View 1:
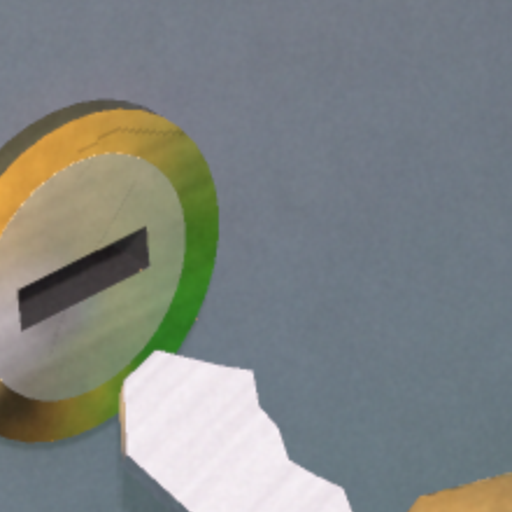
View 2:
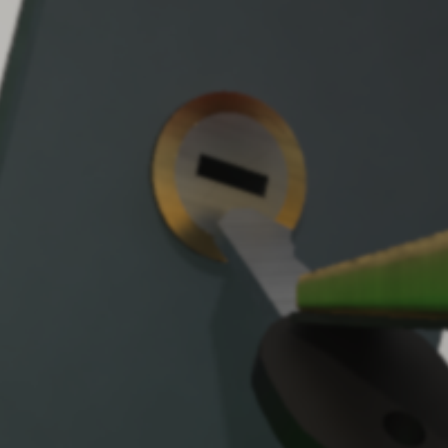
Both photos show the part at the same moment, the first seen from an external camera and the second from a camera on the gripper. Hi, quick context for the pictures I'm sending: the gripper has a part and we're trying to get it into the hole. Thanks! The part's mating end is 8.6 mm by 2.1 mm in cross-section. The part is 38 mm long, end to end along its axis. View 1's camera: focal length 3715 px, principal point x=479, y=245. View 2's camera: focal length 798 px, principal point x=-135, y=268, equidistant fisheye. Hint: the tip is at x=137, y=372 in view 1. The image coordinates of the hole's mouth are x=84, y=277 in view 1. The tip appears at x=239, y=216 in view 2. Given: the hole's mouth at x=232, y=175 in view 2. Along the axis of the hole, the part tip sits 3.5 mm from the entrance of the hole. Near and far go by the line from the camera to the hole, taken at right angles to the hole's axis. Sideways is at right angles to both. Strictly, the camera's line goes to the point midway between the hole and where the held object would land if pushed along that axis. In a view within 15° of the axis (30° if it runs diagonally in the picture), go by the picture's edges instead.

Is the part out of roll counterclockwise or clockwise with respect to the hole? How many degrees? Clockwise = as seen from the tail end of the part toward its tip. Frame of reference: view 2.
16.6° counterclockwise
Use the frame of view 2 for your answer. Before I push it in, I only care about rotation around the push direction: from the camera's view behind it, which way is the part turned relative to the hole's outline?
Counterclockwise
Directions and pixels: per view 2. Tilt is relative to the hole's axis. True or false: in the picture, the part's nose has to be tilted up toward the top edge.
False
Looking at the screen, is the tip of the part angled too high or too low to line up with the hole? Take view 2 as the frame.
Too high
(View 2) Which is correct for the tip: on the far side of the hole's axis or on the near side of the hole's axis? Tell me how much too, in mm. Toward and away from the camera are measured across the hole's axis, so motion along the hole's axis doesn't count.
2 mm to the near side
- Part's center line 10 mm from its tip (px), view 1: x=270, y=493
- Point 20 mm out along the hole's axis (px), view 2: x=316, y=155
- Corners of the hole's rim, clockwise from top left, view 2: x=200, y=152, x=269, y=176, x=264, y=198, x=195, y=175
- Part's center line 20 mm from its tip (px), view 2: x=322, y=330
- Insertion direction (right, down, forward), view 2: [0.05, -0.01, 1.00]
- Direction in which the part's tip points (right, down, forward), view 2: [-0.03, -0.56, 0.83]
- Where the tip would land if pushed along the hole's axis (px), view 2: x=227, y=218
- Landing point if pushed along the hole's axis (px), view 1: x=97, y=348
